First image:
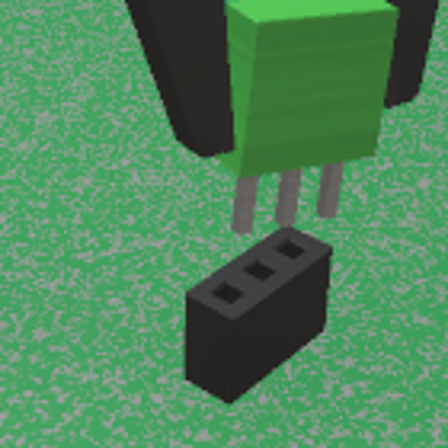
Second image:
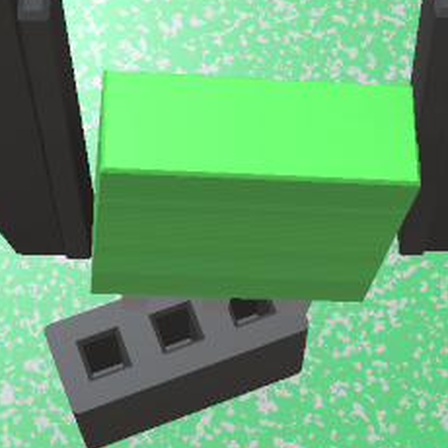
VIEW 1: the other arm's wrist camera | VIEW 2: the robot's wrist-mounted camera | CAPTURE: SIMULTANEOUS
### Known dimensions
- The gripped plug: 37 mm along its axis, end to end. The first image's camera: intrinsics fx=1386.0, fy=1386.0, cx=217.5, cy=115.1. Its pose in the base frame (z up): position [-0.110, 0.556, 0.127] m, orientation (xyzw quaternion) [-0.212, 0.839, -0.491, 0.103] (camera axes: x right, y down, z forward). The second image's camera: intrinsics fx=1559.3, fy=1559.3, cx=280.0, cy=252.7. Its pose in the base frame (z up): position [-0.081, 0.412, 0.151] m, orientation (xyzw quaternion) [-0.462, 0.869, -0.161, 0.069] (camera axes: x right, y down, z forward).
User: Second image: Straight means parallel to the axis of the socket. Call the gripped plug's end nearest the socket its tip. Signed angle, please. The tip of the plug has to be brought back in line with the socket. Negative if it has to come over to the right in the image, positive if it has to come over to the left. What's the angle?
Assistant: -7°
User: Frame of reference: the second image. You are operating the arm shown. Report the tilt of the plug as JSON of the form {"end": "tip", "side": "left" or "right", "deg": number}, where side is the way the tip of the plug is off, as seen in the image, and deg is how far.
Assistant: {"end": "tip", "side": "left", "deg": 7}
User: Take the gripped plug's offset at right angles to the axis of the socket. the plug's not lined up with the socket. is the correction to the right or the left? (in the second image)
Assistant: to the left
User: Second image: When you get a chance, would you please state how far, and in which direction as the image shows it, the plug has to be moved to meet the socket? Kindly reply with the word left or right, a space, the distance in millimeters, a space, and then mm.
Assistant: left 4 mm
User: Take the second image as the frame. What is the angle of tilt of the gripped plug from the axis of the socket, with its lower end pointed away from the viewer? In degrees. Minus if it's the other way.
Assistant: -3
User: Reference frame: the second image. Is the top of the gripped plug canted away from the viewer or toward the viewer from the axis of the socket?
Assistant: Away
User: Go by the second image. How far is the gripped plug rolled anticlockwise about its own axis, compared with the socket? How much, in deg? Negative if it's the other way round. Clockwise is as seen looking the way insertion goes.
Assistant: -21
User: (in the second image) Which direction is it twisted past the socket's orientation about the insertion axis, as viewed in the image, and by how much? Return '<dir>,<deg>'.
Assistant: clockwise,21
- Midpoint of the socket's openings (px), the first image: [261, 269]
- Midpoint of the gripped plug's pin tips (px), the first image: [284, 222]
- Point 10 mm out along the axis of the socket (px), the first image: [264, 217]
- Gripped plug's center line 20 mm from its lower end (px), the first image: [300, 107]
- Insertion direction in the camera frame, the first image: [-0.03, 0.87, 0.50]
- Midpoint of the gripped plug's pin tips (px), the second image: [214, 301]
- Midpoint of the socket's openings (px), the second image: [176, 327]
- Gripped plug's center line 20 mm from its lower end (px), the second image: [237, 216]
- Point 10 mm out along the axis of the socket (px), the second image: [173, 296]
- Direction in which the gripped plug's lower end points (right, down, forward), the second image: [-0.14, 0.40, 0.90]
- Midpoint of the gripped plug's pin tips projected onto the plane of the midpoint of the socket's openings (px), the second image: [215, 324]
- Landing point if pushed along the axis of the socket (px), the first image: [281, 262]
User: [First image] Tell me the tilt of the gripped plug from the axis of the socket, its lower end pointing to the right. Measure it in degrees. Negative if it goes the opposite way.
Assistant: -3
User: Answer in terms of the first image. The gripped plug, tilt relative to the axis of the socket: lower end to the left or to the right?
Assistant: Left
